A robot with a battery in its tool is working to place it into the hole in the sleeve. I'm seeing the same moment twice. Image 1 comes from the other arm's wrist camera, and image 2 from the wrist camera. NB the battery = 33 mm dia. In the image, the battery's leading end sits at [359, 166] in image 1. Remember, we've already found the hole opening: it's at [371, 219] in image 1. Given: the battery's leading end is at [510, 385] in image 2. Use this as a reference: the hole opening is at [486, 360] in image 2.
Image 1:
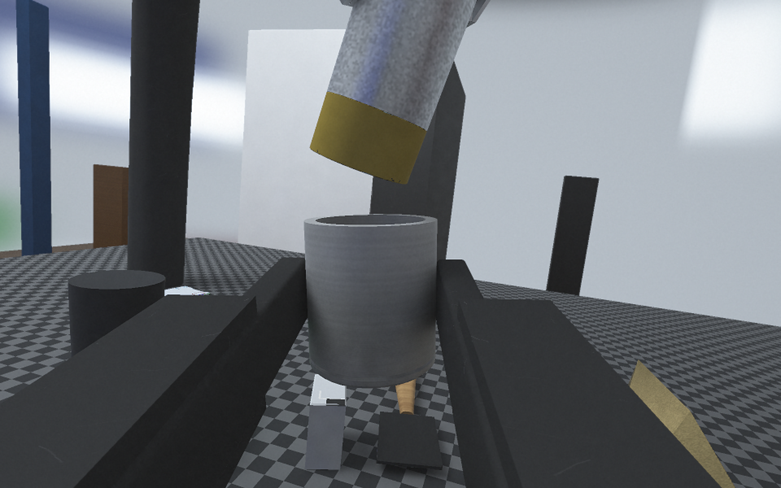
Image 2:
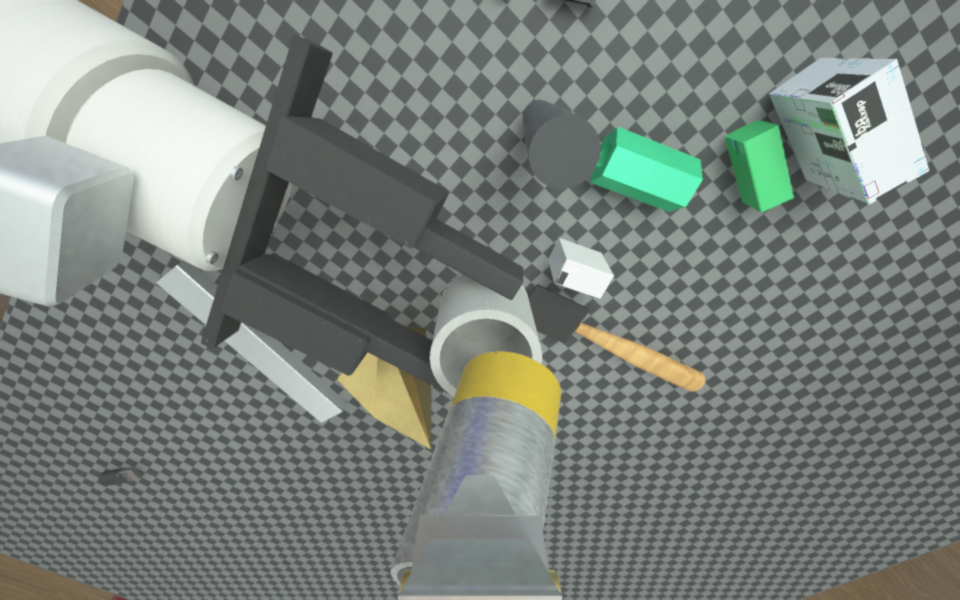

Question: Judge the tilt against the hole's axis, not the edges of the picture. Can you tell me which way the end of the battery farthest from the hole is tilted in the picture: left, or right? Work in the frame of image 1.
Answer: Right
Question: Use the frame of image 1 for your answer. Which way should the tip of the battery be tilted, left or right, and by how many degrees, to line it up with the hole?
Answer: Right, 20 degrees
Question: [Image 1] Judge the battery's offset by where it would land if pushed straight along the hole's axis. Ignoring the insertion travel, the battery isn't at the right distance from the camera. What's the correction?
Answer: Bring it closer to the camera.
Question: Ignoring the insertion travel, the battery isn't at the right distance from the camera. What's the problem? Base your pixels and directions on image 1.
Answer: It's too far from the camera.
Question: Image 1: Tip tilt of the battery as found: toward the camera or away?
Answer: As found, the tip is tilted 7° away from the camera.
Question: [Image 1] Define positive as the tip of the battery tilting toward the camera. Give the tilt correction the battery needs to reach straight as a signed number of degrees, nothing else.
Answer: 7
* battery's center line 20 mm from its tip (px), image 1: [380, 104]
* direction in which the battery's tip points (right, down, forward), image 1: [-0.35, 0.91, 0.24]
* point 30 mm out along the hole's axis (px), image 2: [487, 413]
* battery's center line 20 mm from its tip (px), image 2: [497, 438]
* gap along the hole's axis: 17 mm
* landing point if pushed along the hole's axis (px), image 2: [507, 359]
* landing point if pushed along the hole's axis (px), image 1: [360, 217]
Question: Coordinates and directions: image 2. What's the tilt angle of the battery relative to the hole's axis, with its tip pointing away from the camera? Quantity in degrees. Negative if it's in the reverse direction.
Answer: -15
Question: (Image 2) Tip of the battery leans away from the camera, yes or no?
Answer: No
